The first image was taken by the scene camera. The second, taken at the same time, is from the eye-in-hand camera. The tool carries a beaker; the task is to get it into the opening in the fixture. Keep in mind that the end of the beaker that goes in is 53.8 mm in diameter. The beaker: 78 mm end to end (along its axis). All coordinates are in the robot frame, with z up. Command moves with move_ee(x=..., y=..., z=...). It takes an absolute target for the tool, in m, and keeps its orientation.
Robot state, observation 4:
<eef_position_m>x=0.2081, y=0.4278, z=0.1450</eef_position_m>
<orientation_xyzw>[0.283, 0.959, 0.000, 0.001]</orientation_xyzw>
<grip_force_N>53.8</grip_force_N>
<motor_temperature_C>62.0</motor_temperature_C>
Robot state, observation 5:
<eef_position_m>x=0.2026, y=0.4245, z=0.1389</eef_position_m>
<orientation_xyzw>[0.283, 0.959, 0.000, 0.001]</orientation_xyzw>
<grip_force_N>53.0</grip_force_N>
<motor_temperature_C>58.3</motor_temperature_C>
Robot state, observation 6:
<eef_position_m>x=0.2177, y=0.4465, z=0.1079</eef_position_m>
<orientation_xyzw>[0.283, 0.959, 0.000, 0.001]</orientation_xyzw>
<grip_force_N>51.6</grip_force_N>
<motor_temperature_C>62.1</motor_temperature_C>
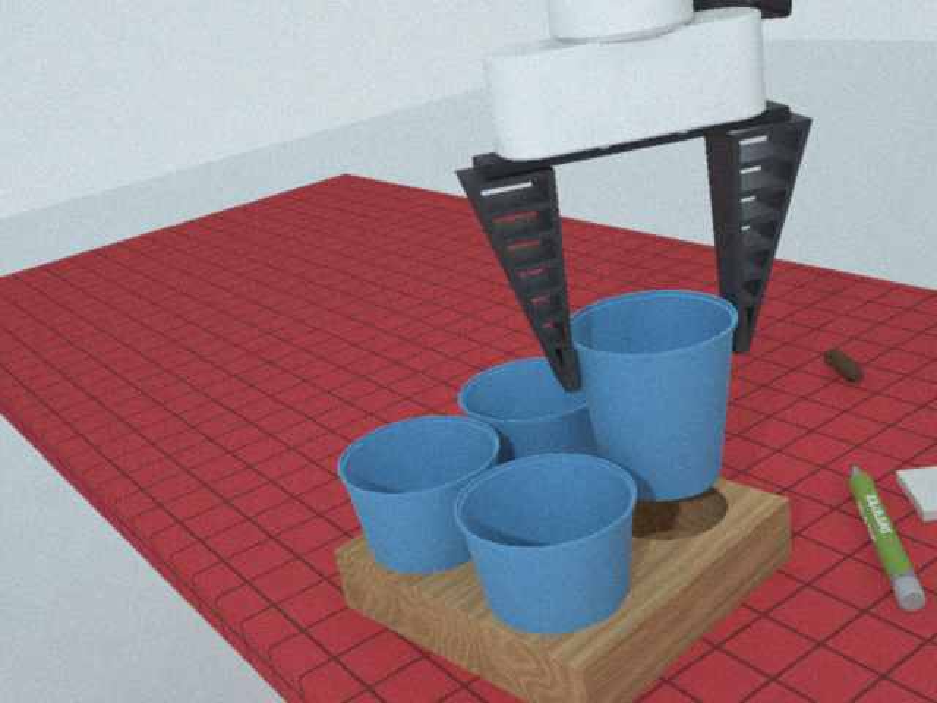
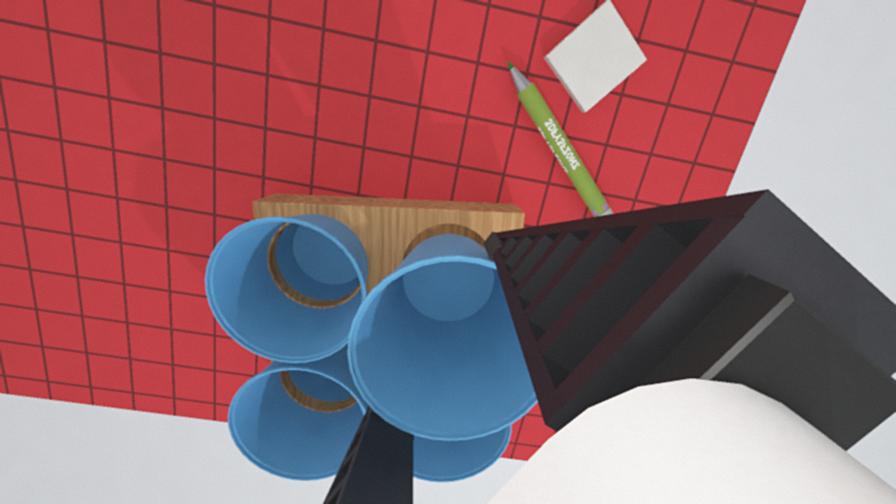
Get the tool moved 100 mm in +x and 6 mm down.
move_ee(x=0.3177, y=0.4465, z=0.1019)

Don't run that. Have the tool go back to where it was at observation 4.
move_ee(x=0.2081, y=0.4278, z=0.1450)
